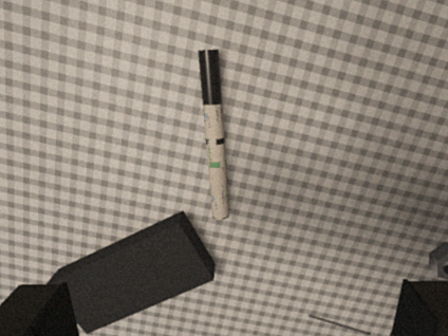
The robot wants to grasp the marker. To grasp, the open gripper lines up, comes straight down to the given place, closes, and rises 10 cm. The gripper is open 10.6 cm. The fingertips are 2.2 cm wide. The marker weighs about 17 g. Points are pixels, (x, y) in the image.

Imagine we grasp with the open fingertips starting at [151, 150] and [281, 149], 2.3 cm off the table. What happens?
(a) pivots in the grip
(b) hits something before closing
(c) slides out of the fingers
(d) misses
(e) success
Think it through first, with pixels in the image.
Way in: clear.
Between the pads: nothing. They close 0.7 cm short of it.
Answer: d
